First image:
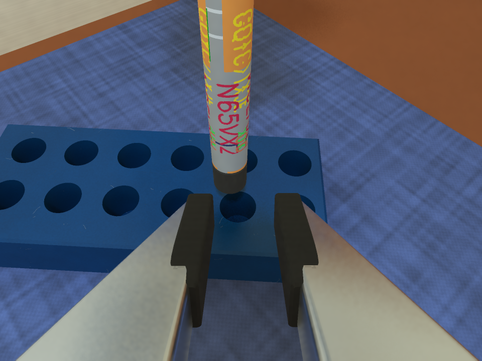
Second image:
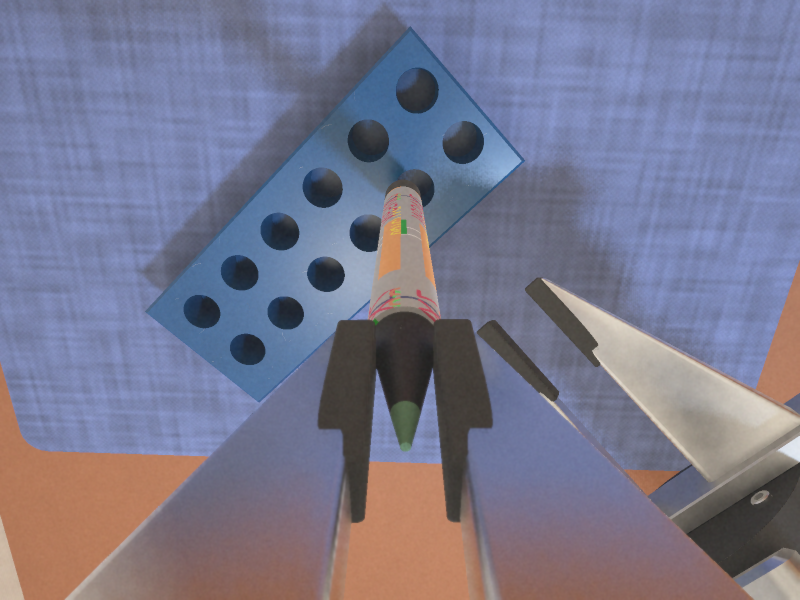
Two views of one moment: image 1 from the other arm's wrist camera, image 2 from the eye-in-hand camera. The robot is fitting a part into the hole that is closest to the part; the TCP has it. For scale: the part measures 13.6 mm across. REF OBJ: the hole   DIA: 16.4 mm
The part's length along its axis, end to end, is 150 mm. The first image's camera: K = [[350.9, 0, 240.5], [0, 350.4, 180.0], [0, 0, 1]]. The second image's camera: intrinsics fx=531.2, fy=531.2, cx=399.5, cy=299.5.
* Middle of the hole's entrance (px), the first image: (237, 206)
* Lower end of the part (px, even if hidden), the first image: (230, 181)
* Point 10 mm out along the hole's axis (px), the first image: (237, 194)
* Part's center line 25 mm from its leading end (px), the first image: (229, 142)
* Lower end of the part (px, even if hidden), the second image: (402, 197)
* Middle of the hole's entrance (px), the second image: (414, 189)
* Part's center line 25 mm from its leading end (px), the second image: (403, 212)
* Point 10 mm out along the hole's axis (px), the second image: (415, 194)
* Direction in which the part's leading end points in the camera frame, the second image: [0.00, -0.38, 0.92]
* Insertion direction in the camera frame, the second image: [0.00, -0.38, 0.92]
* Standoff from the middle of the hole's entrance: 14.4 mm
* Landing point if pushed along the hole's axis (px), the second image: (402, 189)
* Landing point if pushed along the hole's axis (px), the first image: (230, 199)
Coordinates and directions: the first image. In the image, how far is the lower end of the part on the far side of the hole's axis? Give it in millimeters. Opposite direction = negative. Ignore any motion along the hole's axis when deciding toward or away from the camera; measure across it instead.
3.5
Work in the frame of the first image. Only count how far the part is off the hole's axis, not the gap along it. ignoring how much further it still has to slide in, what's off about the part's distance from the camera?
it's too far
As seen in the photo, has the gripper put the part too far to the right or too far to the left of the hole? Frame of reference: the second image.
It has put it too far to the left.
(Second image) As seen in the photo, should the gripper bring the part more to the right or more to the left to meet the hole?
It should bring it more to the right.
